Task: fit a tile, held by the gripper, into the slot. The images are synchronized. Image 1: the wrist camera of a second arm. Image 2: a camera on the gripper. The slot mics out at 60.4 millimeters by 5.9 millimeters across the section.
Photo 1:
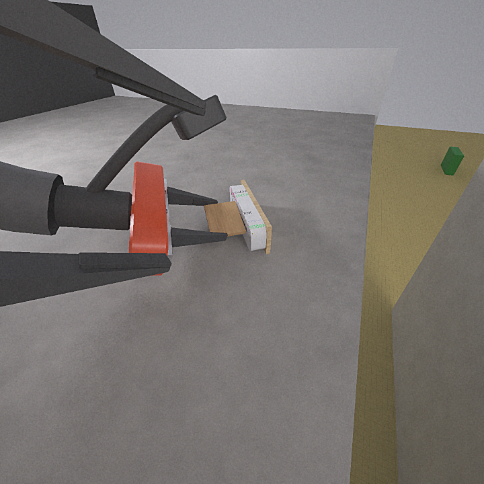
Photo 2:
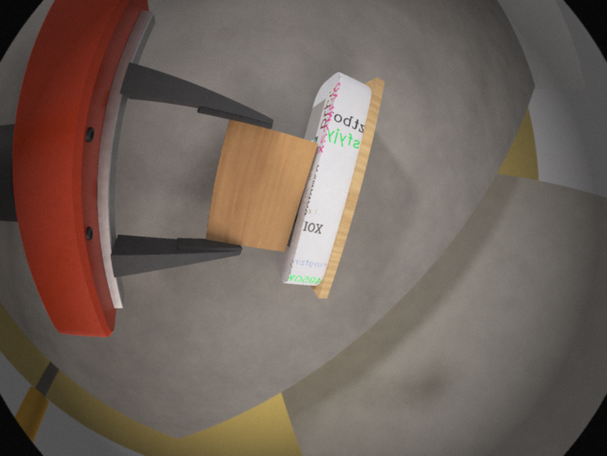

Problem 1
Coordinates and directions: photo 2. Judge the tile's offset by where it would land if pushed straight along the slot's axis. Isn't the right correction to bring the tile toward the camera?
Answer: No
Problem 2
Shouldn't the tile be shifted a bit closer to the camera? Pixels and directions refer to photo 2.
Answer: No
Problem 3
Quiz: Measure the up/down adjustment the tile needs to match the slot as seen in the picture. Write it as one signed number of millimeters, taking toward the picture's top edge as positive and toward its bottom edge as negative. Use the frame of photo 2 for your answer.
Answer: +4 mm
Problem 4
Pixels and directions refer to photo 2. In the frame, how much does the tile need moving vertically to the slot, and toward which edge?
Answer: 4 mm, toward the top edge
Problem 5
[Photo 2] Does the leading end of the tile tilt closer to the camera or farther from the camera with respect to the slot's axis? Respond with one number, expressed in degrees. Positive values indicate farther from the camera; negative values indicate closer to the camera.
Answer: 0
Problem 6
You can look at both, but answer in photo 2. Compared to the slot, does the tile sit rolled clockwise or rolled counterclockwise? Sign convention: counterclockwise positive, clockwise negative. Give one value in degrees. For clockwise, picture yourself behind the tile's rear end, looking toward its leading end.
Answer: -8
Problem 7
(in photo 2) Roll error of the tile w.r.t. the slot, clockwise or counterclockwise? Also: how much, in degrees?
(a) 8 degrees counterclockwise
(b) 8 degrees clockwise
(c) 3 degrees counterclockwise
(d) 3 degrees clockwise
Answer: b
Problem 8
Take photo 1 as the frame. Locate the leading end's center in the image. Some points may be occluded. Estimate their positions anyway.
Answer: (240, 216)
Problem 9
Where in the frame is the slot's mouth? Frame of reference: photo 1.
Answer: (240, 216)
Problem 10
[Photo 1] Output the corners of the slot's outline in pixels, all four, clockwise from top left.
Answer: (235, 203), (246, 228), (246, 232), (235, 206)
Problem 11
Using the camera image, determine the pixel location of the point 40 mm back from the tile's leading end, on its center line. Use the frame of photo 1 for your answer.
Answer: (209, 221)
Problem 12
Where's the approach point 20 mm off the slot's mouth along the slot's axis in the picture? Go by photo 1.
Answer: (225, 219)
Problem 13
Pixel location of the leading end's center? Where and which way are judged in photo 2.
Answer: (299, 199)
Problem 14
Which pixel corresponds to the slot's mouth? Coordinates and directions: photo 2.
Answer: (301, 191)
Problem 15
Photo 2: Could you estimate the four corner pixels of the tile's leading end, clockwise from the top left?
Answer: (315, 143), (318, 143), (285, 252), (283, 248)
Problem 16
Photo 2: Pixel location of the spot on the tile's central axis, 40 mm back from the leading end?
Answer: (220, 182)
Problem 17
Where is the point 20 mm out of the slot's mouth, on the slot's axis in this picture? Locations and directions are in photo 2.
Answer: (264, 183)
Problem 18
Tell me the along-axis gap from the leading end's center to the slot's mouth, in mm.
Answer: 1 mm
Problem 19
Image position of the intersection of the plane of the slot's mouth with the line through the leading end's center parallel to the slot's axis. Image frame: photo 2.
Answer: (302, 200)
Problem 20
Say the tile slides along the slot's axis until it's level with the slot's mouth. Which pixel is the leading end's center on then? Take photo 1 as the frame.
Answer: (241, 216)
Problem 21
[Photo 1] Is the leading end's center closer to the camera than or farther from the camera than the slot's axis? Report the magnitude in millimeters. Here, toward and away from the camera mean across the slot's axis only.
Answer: closer, 5 mm
